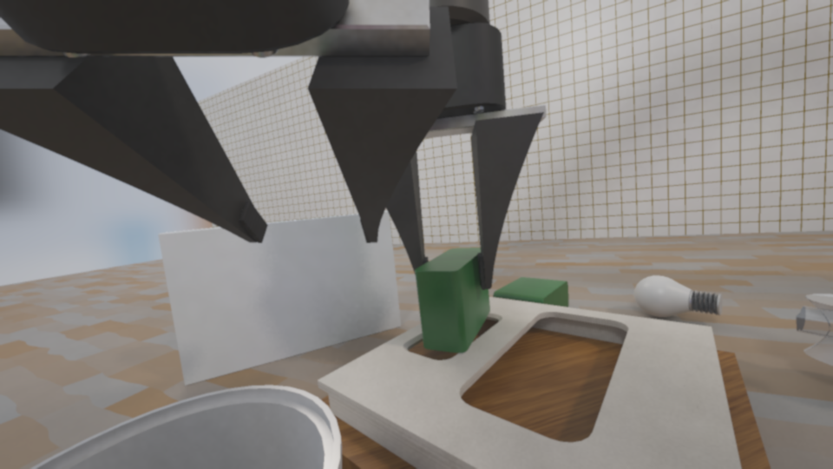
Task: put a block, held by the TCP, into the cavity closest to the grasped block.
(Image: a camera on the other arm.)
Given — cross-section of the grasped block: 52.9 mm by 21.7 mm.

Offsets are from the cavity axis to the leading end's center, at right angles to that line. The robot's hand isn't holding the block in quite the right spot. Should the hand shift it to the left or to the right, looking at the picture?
It should shift it to the left.
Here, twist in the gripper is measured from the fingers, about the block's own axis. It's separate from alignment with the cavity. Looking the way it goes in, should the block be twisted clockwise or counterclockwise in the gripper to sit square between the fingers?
It should be twisted counterclockwise in the gripper.
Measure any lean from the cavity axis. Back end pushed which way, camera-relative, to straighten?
Away from the camera.
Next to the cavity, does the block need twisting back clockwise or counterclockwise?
clockwise
